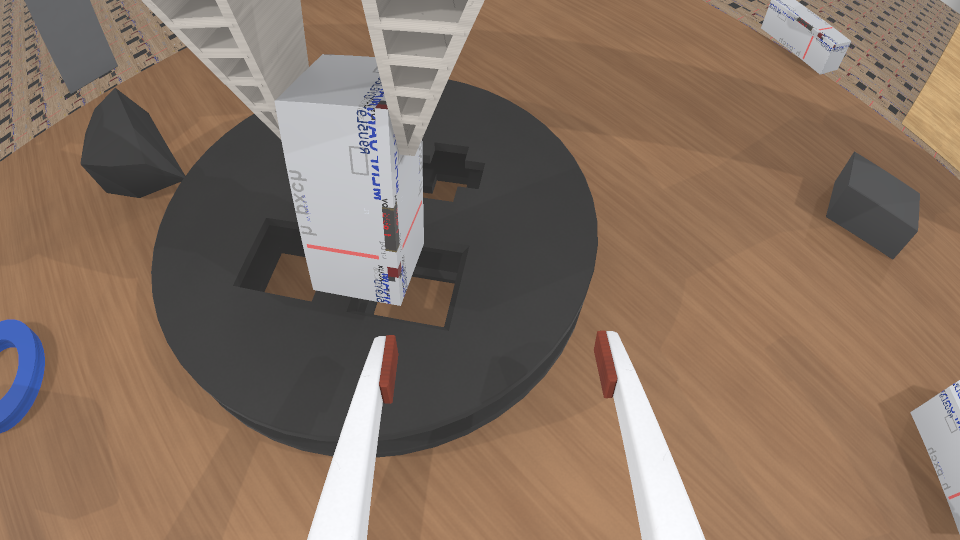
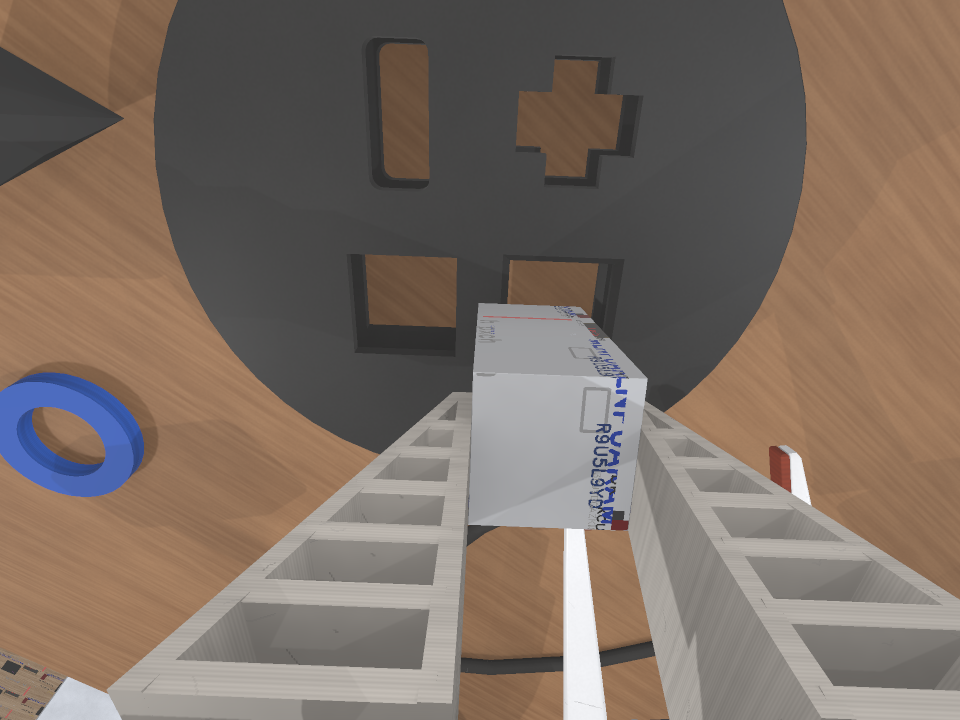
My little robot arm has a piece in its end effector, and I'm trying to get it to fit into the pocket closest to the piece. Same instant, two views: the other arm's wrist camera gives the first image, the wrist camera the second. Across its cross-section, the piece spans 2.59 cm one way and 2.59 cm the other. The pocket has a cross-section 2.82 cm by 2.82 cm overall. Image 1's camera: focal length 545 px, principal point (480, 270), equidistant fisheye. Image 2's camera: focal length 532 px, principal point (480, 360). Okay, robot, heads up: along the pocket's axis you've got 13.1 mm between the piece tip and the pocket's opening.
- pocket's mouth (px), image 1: (409, 277)
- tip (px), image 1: (370, 265)
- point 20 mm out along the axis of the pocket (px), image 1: (403, 238)
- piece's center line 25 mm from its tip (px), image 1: (362, 197)
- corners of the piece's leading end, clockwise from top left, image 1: (344, 231), (424, 243), (400, 306), (313, 290)
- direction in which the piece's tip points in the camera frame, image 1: [-0.05, 0.71, 0.71]
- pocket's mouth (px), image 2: (557, 313)
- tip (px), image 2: (526, 353)
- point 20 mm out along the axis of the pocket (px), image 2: (566, 344)
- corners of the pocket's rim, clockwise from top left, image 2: (510, 262), (615, 266), (601, 360), (504, 356)
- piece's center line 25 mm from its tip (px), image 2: (534, 384)
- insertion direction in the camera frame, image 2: [0.02, -0.45, 0.89]
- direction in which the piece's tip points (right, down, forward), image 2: [0.01, -0.28, 0.96]
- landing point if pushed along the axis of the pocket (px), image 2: (523, 333)
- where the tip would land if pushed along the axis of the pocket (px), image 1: (376, 290)
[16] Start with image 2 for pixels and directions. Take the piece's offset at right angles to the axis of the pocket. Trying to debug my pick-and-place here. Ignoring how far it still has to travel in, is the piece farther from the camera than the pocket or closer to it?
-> Farther
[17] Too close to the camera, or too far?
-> Too far.
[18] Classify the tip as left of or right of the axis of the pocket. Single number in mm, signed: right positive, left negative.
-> -10.5
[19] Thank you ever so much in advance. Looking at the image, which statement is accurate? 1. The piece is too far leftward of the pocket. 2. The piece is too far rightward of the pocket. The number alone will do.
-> 1
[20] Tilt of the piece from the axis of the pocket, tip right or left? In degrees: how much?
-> left, 3 deg
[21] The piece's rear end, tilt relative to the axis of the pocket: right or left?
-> right
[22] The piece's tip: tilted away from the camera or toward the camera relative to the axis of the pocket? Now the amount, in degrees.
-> away, 10 deg
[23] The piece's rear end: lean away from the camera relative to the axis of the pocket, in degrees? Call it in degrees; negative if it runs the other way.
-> -10
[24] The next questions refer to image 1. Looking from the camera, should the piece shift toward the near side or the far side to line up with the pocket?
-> Far side
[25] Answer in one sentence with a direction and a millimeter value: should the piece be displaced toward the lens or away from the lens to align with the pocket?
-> It should be displaced 2.0 mm away from the lens.
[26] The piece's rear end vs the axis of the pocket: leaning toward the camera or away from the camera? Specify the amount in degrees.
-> away, 10 deg
